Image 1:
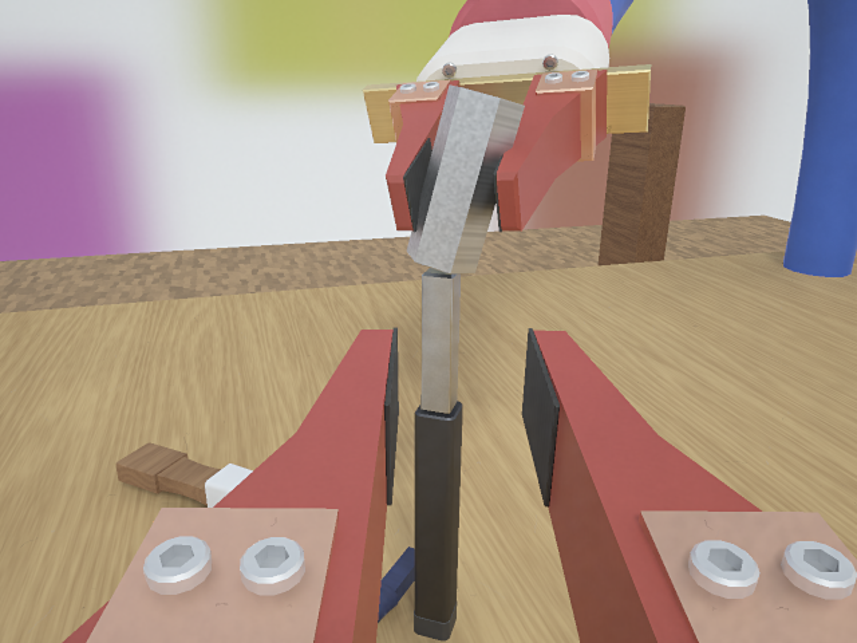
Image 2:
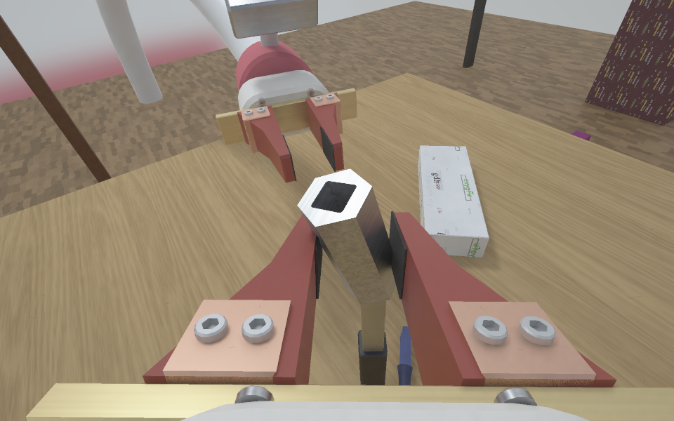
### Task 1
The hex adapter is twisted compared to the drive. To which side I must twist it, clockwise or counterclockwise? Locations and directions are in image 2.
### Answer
Counterclockwise
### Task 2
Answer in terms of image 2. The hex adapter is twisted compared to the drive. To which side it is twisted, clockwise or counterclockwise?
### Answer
Clockwise
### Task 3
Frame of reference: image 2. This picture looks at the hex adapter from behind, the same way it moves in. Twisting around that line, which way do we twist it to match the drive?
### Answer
Counterclockwise.
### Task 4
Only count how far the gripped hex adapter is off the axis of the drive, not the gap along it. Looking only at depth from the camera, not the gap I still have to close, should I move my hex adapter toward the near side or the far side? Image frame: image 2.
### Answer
Toward the near side.
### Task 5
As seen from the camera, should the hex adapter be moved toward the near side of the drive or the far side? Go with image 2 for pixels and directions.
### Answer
near
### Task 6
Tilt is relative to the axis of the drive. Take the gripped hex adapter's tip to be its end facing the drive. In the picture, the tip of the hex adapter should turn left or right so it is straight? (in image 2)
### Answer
left
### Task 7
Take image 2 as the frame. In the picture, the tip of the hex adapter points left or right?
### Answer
right
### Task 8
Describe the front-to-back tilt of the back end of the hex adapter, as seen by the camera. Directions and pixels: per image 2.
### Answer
Leaning toward the camera
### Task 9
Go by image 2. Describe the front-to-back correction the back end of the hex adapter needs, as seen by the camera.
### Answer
Leaning away from the camera
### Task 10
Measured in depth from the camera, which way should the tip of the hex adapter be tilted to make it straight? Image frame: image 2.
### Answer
Toward the camera
